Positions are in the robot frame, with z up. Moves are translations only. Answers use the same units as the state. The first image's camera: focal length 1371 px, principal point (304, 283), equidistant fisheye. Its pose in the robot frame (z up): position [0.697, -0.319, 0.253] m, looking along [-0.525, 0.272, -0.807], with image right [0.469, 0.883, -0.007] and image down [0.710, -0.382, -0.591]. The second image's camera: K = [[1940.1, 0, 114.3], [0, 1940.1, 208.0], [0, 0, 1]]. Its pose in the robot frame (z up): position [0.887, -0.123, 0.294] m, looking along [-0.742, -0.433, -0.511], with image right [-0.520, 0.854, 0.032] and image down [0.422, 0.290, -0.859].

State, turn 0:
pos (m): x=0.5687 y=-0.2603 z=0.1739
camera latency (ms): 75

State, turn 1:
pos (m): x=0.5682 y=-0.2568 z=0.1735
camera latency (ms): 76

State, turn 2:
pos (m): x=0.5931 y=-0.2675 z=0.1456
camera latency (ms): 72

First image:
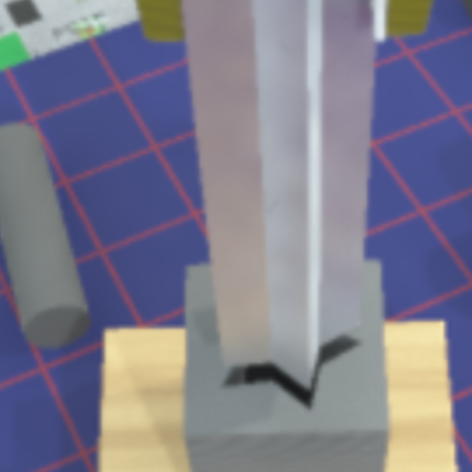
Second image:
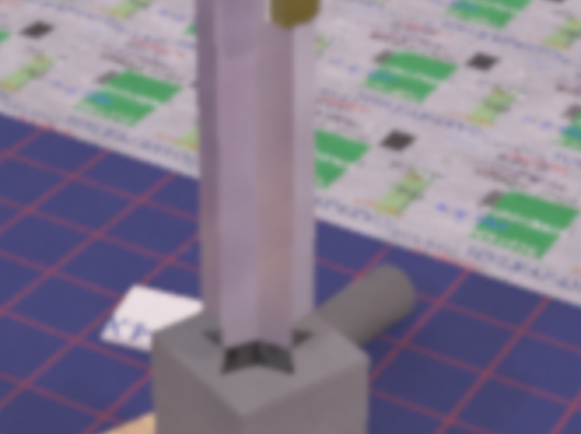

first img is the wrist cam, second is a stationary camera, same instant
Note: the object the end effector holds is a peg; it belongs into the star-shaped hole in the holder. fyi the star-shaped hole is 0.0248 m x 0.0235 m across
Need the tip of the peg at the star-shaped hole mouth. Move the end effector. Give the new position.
x=0.5926 y=-0.2672 z=0.1405
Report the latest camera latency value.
72 ms
